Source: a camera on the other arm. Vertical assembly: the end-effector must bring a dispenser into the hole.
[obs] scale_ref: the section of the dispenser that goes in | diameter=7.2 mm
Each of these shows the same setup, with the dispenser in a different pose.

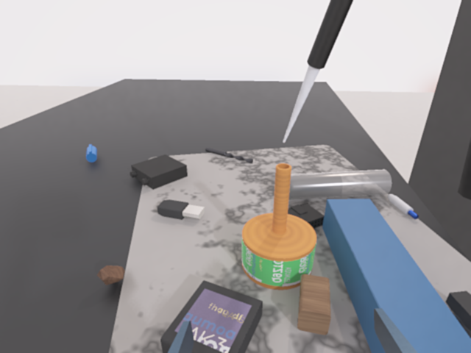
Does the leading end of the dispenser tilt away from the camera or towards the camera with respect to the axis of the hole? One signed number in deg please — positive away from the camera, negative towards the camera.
12
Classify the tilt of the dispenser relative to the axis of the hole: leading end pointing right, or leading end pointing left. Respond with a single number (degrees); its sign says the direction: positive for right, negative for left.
-16
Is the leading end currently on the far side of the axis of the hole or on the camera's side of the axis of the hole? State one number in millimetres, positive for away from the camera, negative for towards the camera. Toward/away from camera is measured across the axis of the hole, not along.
3.5

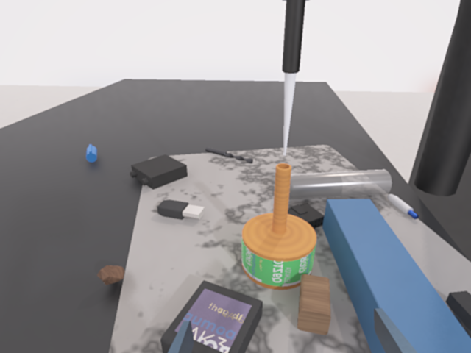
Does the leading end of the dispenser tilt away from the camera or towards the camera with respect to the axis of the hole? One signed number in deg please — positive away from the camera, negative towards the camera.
0
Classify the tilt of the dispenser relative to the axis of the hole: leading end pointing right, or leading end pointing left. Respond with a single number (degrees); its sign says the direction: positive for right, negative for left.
0
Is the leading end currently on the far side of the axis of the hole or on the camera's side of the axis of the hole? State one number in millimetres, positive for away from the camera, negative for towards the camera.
0.0

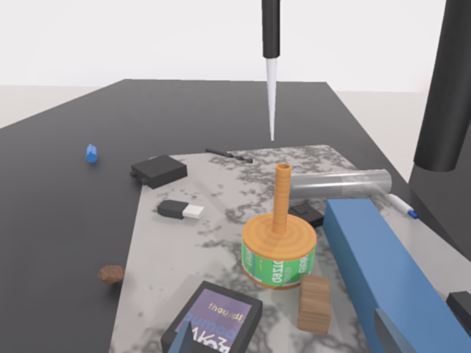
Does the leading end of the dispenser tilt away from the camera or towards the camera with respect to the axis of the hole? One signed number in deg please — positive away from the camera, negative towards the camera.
3
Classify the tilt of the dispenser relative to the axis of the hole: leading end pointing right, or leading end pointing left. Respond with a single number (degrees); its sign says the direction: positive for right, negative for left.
3
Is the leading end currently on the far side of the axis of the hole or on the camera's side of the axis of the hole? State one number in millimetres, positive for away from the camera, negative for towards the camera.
6.7

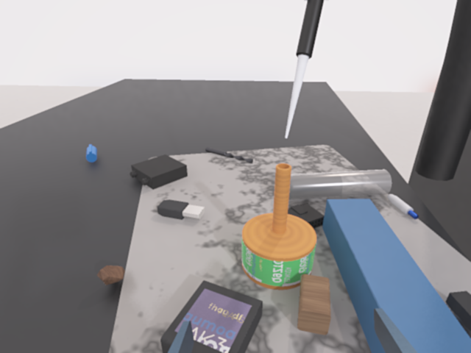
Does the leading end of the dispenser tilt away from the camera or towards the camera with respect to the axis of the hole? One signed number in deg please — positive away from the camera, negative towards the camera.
-26
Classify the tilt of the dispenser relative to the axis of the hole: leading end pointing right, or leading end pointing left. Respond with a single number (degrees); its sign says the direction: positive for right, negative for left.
-8
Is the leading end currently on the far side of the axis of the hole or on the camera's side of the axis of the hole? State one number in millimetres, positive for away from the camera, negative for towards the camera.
-0.3

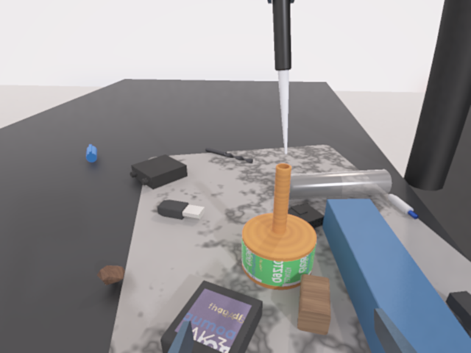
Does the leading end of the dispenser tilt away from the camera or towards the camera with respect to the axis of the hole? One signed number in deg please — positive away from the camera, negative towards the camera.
-8
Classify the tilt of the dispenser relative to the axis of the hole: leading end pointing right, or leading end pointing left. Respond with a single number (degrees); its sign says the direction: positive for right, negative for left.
6
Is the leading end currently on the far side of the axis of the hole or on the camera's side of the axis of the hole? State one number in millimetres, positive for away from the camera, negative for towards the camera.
1.4

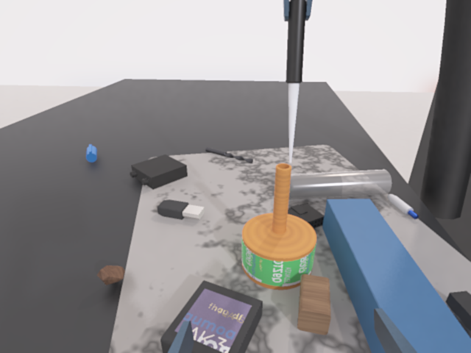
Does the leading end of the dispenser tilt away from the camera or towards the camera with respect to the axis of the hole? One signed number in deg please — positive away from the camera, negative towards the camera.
-9
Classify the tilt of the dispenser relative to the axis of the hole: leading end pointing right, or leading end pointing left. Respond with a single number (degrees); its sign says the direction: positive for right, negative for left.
2
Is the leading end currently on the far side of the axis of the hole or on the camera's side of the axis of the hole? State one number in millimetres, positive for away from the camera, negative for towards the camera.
6.3

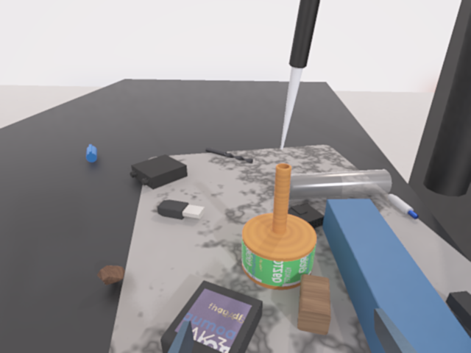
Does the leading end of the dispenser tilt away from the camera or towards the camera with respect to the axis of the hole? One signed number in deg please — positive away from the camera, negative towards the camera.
4
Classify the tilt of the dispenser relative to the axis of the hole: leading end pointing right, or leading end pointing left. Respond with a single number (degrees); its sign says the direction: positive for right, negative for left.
-6
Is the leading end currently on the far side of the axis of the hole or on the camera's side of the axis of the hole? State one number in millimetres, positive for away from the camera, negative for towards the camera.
0.7
